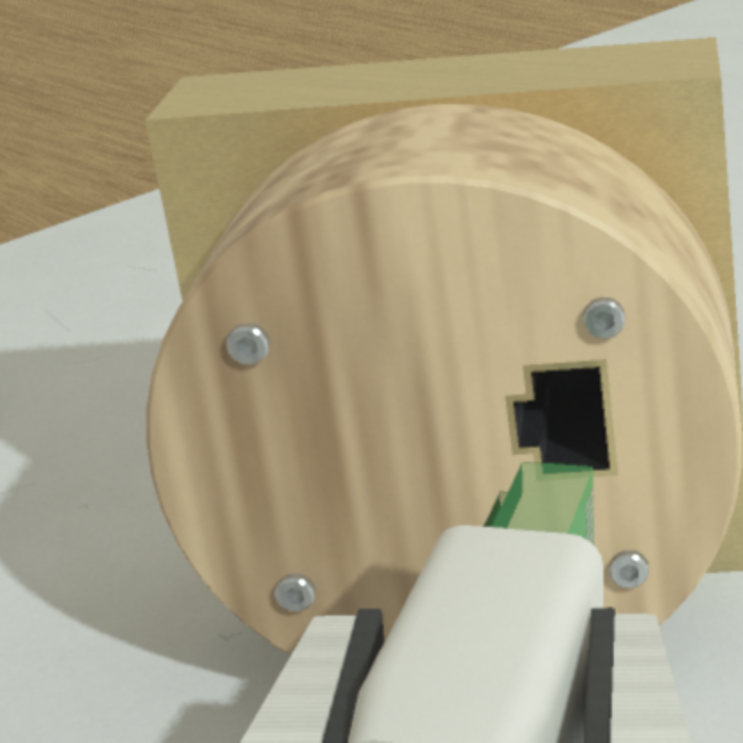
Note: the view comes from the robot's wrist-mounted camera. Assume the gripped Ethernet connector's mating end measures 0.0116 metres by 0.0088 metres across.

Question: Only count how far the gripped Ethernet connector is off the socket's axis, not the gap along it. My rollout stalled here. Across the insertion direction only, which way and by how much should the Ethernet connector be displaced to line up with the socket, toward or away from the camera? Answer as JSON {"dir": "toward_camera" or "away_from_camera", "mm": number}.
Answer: {"dir": "away_from_camera", "mm": 1.2}

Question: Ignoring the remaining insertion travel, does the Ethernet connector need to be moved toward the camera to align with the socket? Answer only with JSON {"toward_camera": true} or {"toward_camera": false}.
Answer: {"toward_camera": false}

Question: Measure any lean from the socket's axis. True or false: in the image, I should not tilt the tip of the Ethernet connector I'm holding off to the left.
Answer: False

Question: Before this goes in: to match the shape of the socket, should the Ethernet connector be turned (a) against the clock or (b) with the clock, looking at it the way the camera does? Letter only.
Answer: a
